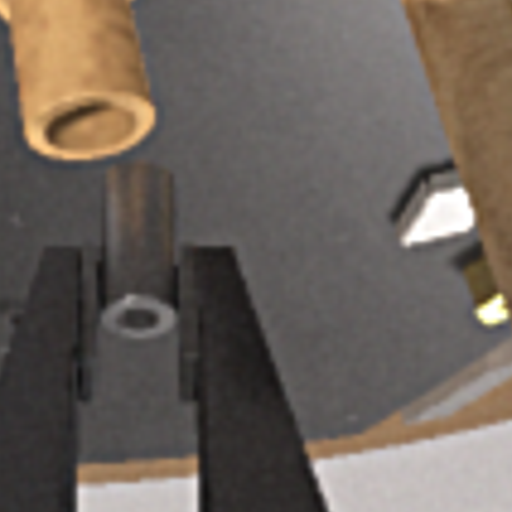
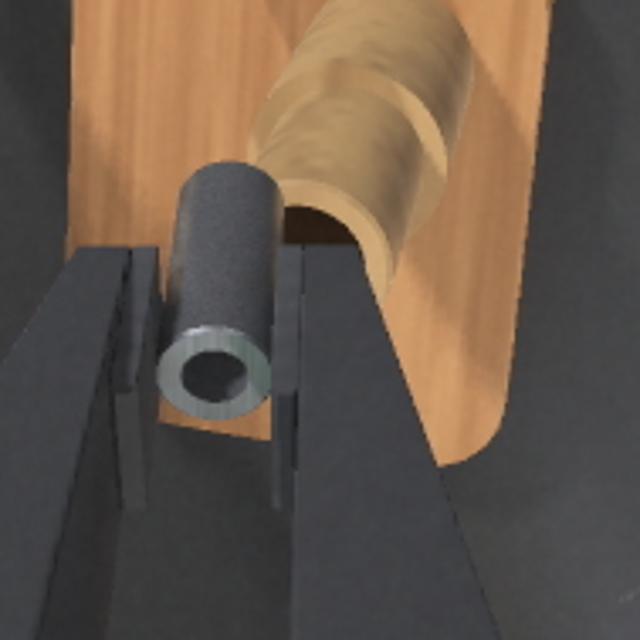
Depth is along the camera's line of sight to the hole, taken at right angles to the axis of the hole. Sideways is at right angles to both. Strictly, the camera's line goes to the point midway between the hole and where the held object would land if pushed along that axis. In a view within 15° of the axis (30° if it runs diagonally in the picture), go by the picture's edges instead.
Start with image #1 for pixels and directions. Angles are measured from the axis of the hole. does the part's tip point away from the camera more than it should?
yes

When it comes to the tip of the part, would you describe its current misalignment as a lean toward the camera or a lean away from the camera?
Away

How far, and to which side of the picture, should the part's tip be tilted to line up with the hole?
9.1° to the left

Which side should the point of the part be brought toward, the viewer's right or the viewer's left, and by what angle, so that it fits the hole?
The viewer's left, 9.1°

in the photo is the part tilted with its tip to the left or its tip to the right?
right

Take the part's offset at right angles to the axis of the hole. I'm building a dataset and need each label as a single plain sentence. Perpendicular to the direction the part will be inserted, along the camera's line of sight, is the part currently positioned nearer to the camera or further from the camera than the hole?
It is positioned further from the camera.

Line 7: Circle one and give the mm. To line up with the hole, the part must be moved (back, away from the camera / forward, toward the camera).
Forward, toward the camera, 7 mm

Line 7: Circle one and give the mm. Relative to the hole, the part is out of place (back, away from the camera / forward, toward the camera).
Back, away from the camera, 7 mm

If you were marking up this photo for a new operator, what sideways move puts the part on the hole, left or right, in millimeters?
Left, 4 mm

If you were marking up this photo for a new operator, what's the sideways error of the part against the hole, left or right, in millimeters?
Right, 4 mm

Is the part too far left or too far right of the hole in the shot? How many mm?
Right, 4 mm
